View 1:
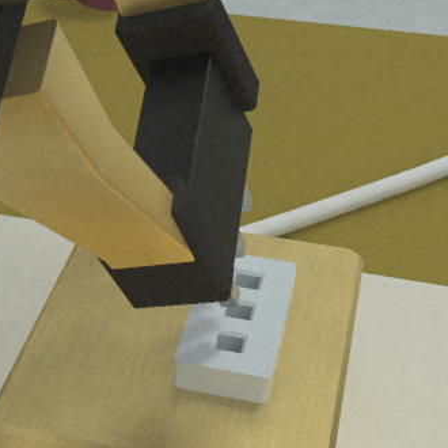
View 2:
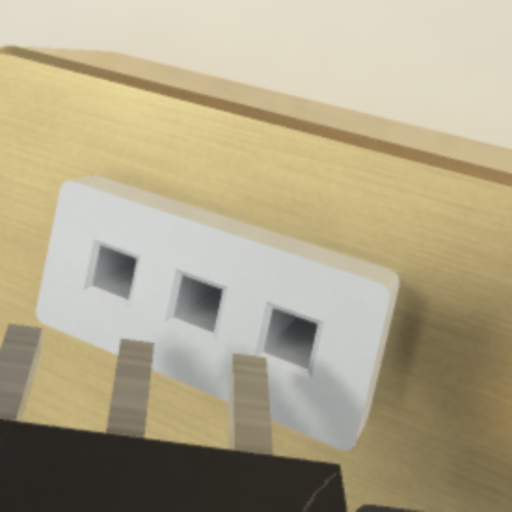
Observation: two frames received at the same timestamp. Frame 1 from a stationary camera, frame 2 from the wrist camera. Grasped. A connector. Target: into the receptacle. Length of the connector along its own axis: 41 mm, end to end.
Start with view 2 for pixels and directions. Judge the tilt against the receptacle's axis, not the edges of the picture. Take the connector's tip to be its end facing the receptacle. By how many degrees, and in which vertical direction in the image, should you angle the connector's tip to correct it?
25° down

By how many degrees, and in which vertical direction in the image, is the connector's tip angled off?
25° up

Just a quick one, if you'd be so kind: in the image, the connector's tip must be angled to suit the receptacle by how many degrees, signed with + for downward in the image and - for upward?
+25°

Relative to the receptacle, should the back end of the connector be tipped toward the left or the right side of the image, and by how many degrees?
Toward the left side, 19 degrees

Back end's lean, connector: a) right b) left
a

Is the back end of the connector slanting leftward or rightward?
It slants rightward.

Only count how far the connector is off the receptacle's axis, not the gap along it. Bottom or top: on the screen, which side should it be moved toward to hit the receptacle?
top

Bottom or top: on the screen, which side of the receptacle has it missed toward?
bottom

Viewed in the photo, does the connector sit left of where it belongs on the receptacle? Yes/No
Yes

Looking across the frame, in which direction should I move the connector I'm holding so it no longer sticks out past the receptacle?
To the right.

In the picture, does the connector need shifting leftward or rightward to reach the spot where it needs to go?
It needs shifting rightward.
